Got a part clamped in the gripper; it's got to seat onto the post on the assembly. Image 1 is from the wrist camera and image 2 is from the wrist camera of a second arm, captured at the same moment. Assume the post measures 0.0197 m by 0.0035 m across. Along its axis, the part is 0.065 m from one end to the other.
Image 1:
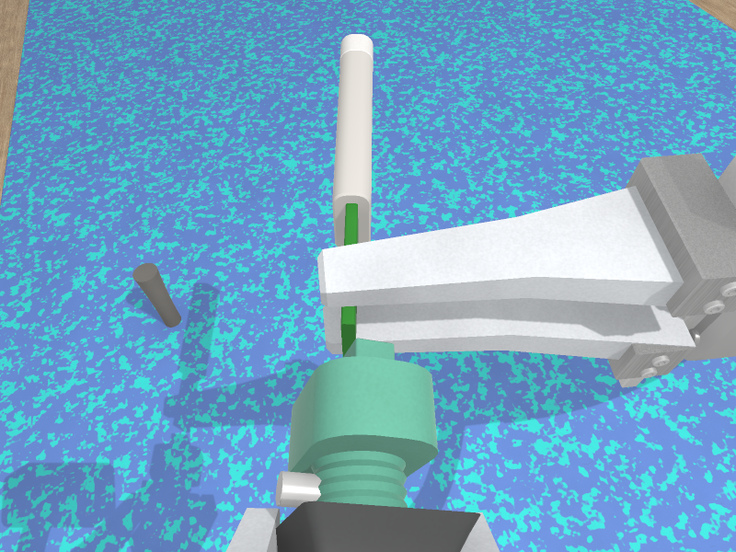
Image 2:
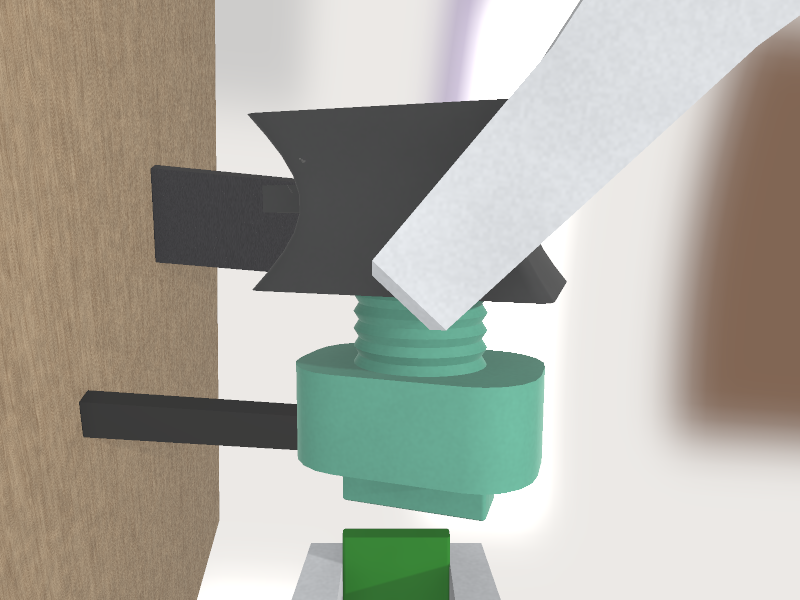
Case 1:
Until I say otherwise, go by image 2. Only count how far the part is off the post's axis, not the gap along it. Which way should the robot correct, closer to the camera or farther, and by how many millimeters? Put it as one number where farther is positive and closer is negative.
+3 mm
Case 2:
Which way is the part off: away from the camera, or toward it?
toward
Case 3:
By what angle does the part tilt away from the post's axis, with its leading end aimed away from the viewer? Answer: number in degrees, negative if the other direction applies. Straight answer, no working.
+1
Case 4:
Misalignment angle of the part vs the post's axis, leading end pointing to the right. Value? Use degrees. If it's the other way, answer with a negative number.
0
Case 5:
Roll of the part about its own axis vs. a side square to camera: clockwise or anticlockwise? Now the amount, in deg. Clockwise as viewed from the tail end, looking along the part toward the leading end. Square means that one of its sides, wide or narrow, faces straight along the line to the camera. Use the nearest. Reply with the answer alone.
clockwise, 16°
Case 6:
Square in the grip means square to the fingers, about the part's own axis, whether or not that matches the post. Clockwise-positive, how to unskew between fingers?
-18°
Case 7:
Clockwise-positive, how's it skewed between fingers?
+18°
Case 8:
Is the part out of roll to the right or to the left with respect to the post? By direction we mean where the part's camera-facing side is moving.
left
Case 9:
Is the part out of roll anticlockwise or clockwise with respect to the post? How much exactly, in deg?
clockwise, 18°
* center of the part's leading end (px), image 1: (358, 363)
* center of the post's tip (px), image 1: (348, 342)
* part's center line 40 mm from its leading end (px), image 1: (358, 539)
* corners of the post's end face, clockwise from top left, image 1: (340, 324), (354, 324), (355, 359), (342, 359)
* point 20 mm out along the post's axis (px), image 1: (346, 417)
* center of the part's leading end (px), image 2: (418, 499)
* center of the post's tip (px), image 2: (396, 532)
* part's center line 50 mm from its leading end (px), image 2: (420, 217)
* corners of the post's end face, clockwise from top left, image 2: (343, 528), (448, 528), (450, 537), (341, 537)
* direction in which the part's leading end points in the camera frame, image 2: [0.00, 0.99, 0.13]
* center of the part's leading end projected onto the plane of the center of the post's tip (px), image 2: (418, 540)
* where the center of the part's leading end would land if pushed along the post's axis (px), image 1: (358, 335)
